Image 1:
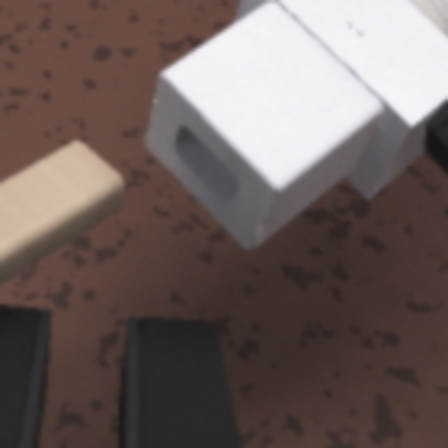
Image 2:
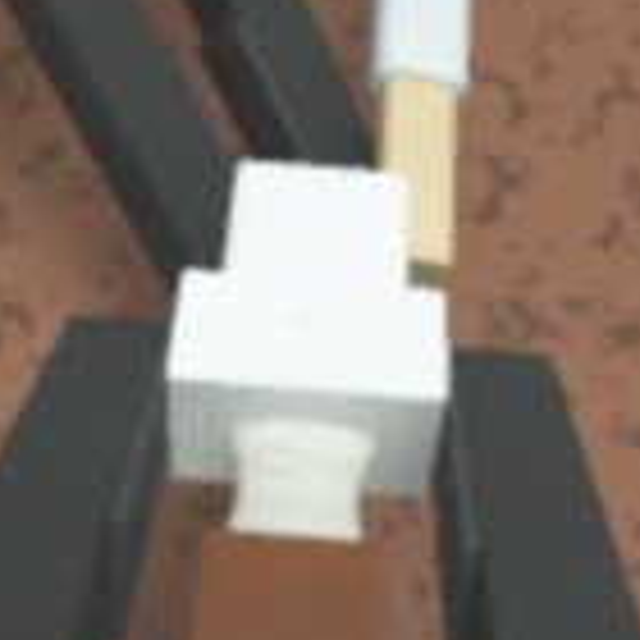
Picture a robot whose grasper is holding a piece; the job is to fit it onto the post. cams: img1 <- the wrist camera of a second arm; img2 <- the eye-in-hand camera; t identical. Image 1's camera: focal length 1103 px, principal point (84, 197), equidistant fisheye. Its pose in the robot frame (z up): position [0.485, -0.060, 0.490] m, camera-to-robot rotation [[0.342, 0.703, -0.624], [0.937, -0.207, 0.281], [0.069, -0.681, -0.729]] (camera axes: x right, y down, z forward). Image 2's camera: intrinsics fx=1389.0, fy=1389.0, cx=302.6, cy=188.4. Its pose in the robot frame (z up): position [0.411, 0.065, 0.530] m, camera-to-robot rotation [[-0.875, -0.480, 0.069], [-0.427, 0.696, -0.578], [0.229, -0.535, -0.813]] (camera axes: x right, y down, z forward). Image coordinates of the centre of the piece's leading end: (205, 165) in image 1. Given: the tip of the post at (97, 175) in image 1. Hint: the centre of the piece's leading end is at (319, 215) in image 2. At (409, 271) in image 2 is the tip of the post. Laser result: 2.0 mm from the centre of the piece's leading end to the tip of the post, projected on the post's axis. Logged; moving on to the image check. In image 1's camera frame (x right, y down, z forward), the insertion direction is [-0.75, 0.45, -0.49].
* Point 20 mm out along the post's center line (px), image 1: (218, 103)
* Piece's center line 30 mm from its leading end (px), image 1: (393, 27)
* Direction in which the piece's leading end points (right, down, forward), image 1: [-0.77, 0.54, -0.35]
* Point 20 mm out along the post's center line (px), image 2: (403, 437)
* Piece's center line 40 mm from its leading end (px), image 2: (291, 566)
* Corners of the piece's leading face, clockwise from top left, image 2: (238, 160), (409, 173), (395, 266), (236, 254)
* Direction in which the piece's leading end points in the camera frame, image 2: [0.07, -0.72, 0.69]
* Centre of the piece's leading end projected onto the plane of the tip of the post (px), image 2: (321, 199)
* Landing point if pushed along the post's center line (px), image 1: (191, 174)
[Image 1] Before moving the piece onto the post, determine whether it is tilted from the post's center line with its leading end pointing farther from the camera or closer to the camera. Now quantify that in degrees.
Farther, 9 degrees
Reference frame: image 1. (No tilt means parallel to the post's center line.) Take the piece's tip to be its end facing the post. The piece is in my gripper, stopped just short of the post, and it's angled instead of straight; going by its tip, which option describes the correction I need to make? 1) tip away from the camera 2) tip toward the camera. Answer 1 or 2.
2
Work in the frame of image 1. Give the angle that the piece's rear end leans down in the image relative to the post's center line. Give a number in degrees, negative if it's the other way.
-4
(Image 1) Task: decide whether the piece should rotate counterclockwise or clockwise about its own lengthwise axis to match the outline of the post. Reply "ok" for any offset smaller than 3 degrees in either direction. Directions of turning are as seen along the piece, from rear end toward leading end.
Clockwise
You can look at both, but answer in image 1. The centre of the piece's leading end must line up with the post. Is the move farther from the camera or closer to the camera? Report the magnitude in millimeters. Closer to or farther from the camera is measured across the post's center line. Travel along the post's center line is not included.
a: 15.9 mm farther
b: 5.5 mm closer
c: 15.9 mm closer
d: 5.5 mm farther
a
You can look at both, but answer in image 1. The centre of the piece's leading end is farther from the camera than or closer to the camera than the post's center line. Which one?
Closer
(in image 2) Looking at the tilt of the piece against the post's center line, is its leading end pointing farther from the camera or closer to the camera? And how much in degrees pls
Farther, 10 degrees
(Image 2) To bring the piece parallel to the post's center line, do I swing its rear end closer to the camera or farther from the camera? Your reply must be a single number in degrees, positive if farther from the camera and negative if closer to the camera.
10
